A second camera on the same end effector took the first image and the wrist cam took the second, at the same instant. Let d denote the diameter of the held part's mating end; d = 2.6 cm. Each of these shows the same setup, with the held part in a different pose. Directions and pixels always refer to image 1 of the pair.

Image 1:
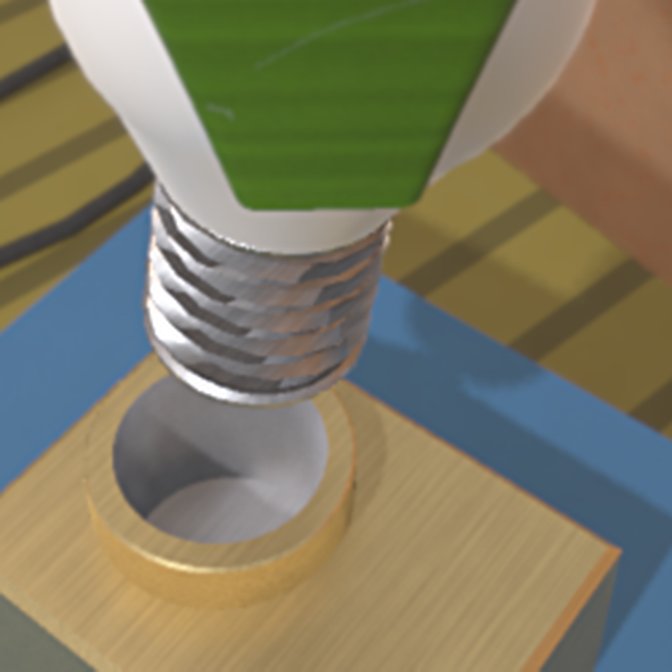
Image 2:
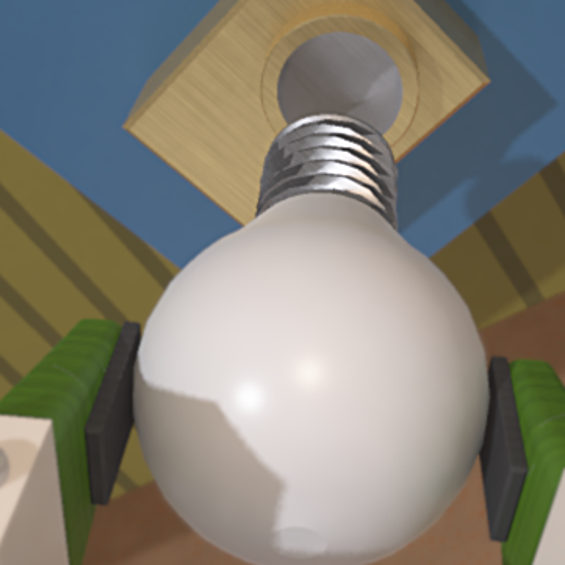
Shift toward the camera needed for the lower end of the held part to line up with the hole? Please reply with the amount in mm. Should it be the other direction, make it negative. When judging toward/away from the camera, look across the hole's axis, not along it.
-0.8
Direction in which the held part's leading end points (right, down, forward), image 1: [-0.14, 0.77, 0.63]

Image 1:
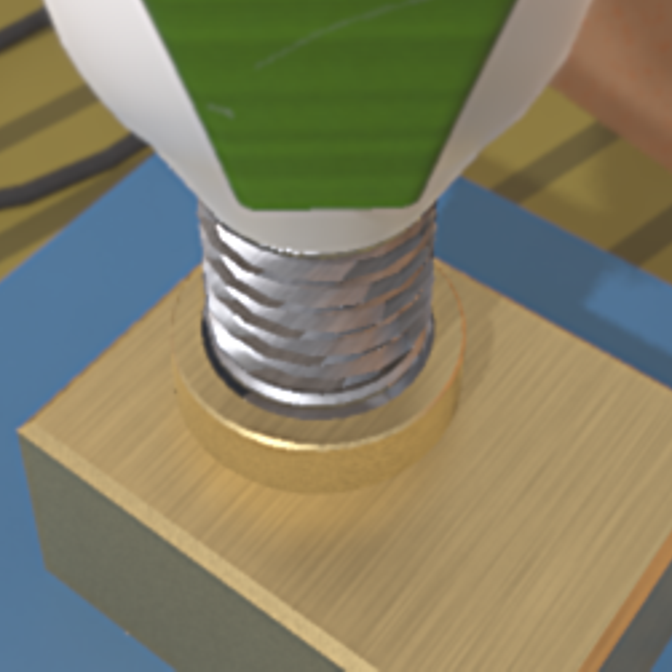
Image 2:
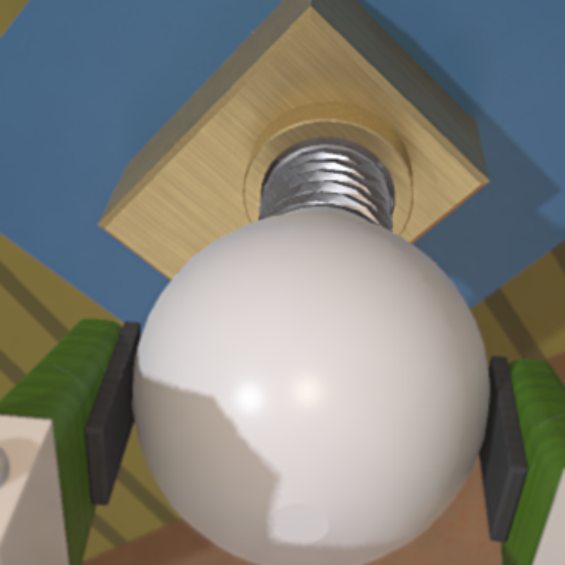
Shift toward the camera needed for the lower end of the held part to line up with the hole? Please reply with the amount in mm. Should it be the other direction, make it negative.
0.0
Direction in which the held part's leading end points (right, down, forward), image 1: [0.00, 0.77, 0.64]

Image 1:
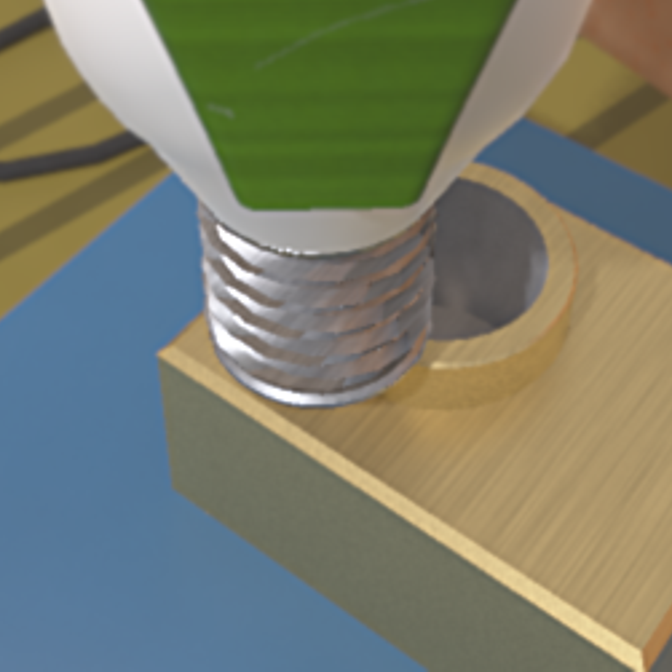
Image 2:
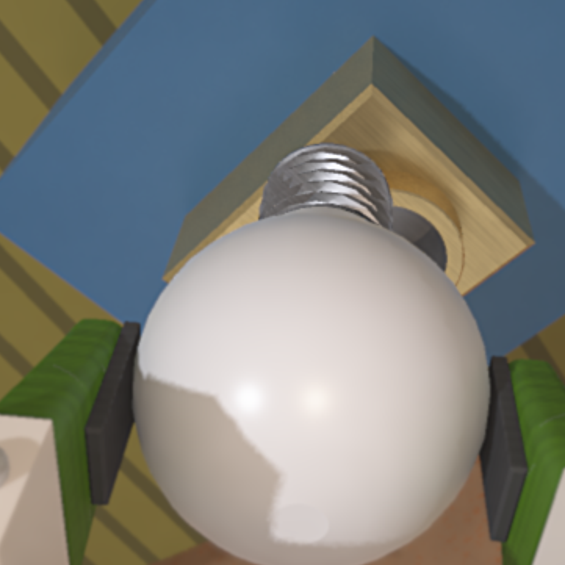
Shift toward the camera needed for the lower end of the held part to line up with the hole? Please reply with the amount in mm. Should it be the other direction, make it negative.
-14.2
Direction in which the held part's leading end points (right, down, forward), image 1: [0.00, 0.77, 0.64]

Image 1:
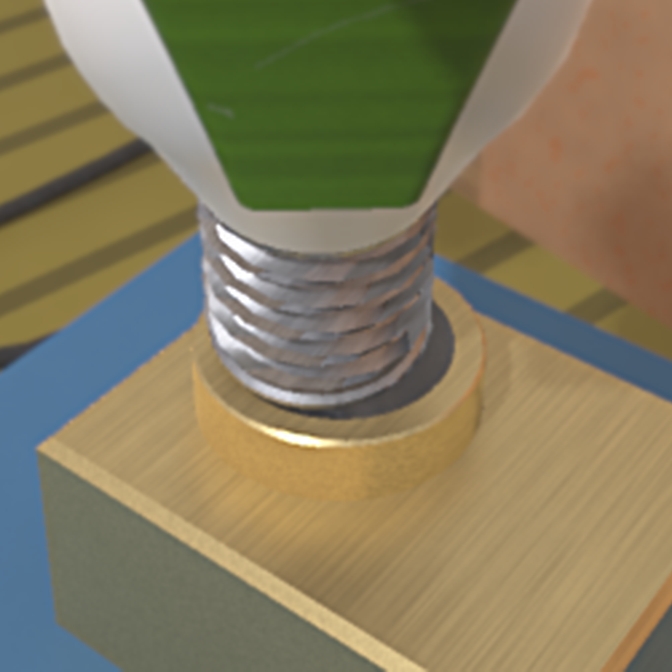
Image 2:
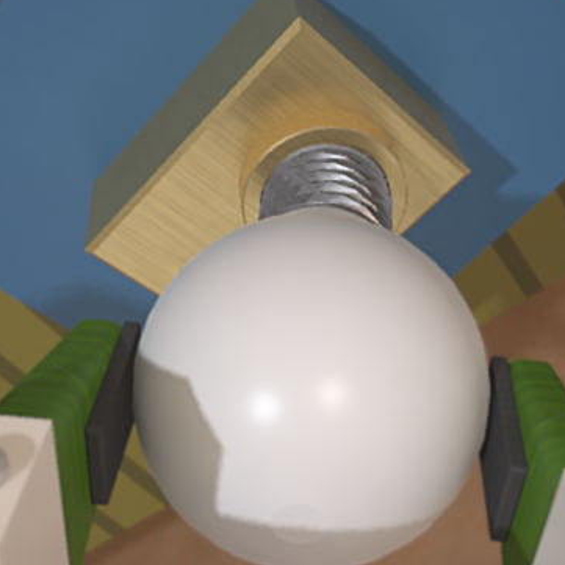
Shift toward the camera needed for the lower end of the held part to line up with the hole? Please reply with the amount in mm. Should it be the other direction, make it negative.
-0.3
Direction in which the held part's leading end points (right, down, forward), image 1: [0.00, 0.77, 0.64]

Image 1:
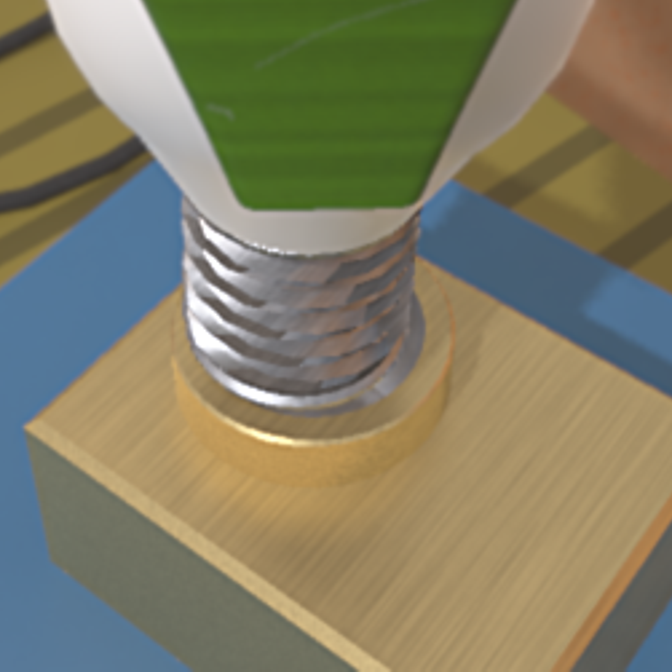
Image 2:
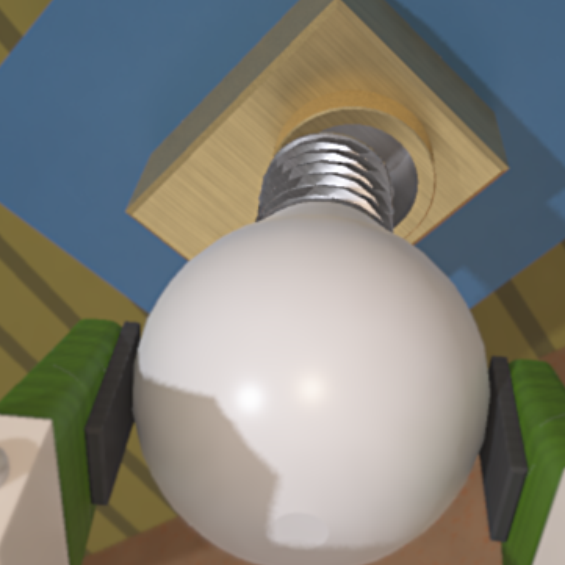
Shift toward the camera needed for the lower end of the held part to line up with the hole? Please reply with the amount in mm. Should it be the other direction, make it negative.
-5.0
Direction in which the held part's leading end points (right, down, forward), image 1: [-0.05, 0.77, 0.63]

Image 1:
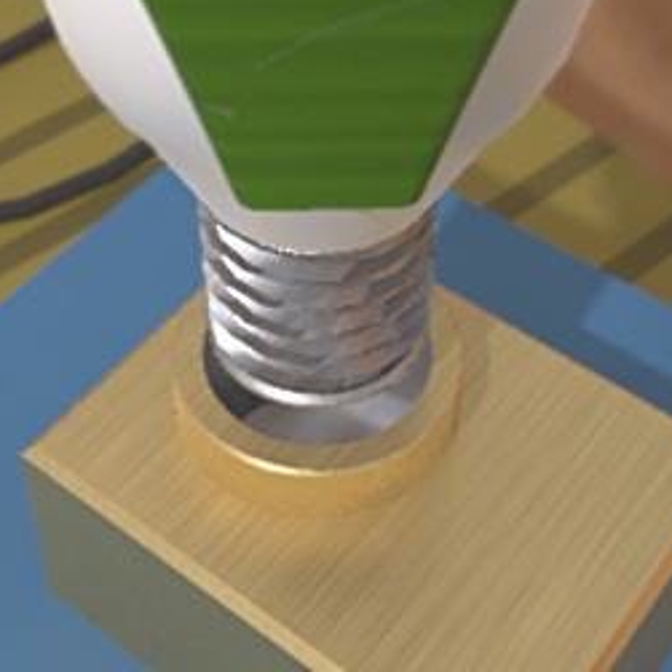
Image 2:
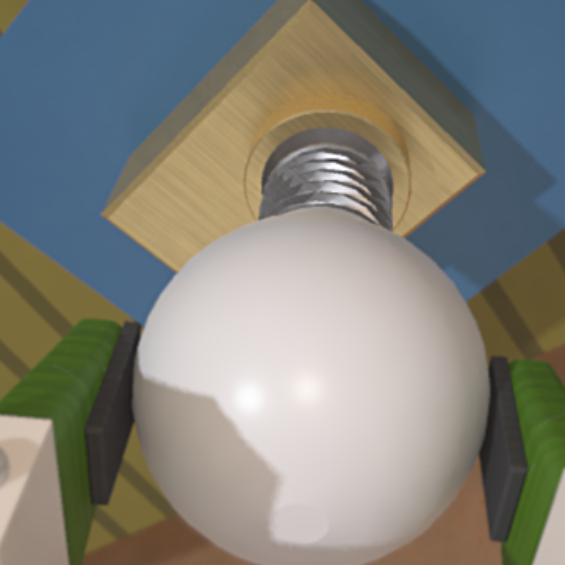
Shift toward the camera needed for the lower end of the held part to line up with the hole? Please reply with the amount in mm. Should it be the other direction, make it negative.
+0.3
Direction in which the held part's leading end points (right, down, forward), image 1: [0.00, 0.77, 0.64]
